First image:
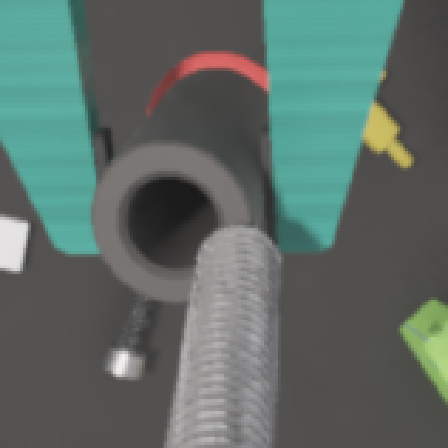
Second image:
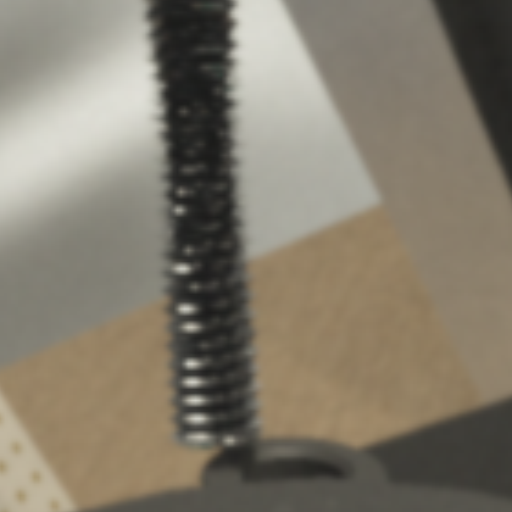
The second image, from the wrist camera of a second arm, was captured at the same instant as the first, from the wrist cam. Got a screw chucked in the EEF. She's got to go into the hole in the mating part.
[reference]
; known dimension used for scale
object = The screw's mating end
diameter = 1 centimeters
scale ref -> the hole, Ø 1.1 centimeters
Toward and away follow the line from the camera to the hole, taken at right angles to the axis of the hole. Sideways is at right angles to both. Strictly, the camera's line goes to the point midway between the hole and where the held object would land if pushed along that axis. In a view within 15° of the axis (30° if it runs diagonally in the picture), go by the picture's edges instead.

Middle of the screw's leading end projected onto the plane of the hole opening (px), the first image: (241, 257)
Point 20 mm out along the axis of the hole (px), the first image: (137, 290)
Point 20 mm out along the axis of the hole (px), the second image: (295, 279)
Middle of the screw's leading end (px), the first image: (239, 262)
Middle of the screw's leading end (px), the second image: (217, 438)
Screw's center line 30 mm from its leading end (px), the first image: (223, 413)

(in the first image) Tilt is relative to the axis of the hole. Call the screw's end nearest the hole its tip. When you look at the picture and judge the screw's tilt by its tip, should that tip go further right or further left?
The tip should go further right.

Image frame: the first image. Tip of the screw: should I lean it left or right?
Right.
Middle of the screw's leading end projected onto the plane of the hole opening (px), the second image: (217, 455)
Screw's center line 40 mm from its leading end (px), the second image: (192, 46)
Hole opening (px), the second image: (293, 469)
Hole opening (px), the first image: (171, 226)

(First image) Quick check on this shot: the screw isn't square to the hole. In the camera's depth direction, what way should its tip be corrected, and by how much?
Away from the camera, 6°

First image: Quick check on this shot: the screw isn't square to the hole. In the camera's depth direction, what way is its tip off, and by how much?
Toward the camera, 6°
